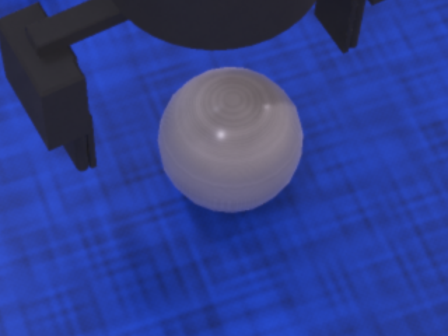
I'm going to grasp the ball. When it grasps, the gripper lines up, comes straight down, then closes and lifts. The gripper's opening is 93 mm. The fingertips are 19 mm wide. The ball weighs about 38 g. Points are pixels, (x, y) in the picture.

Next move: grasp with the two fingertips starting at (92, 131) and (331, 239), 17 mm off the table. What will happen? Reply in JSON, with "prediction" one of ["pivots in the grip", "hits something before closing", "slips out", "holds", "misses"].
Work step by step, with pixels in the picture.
Way in: clear.
The fingers overlap it by 32 mm from their tips.
Width at the pads: 48 mm
Once gripped, the pads press on it about 20° from head-on.
Weight: about 38 g
Center of mass: (230, 139), 16 mm horizontally from the middle of where it's gripped
The pads can hold that.
Answer: {"prediction": "holds"}
